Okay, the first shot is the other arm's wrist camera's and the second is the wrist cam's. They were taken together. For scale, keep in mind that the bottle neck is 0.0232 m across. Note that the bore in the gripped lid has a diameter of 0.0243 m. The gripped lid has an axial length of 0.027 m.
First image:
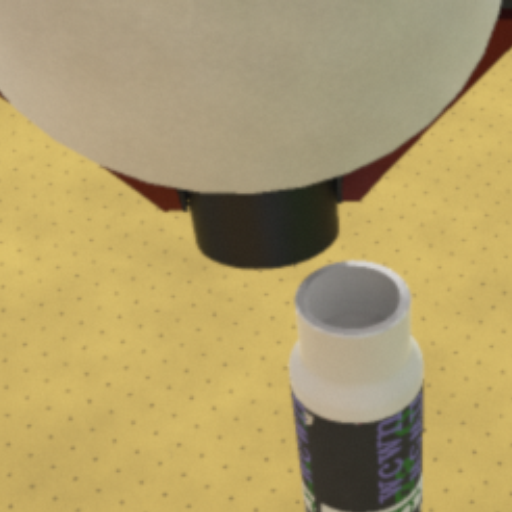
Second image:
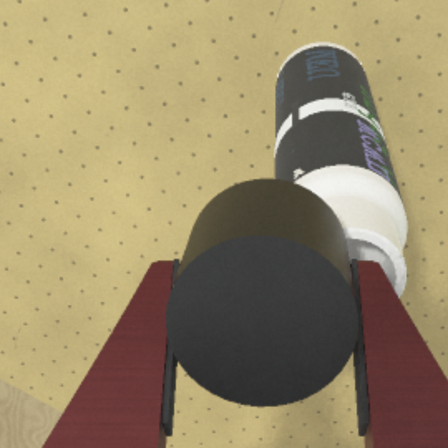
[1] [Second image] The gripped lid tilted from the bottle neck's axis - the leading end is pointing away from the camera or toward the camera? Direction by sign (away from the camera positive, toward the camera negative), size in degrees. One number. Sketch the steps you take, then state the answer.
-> If it were straight, the gripped lid would be seen about 32° from end-on
It's seen about 23° from end-on
Its back end leans 32 - 23 = 9° toward the camera, so its leading end points away from the camera
=> 9

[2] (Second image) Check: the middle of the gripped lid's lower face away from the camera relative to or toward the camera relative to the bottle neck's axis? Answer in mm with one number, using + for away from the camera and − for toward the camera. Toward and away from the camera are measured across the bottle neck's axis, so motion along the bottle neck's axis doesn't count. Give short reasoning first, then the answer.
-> The second image: leading end at (267, 253), bottle neck at (347, 280)
The first image: leading end at (268, 233), bottle neck at (352, 296)
Let g be the gap along the axis, d the offset away from the second image's camera, and s the offset to the right in the second image
s ≈ -14.5 mm
In the second image it looks -6.5 mm out along the axis: 0.57 g + 0.82 d + 0.07 s = -6.5
In the first image it looks 12.9 mm out along the axis: 0.76 g - 0.65 d + 0.09 s = 12.9
Solving: g = 8.1 mm, d = -12.3 mm
=> -12.3
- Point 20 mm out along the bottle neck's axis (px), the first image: (348, 213)
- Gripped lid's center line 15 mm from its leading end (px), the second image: (264, 290)
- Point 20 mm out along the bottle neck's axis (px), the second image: (356, 345)
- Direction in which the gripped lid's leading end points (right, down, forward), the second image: [0.04, -0.35, 0.94]
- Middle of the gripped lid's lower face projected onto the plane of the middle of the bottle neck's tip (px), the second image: (268, 230)
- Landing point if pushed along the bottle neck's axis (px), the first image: (272, 266)

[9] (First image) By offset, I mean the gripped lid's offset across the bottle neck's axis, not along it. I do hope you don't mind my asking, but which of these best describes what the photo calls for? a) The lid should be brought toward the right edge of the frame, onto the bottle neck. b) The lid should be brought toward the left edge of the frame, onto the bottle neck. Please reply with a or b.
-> a
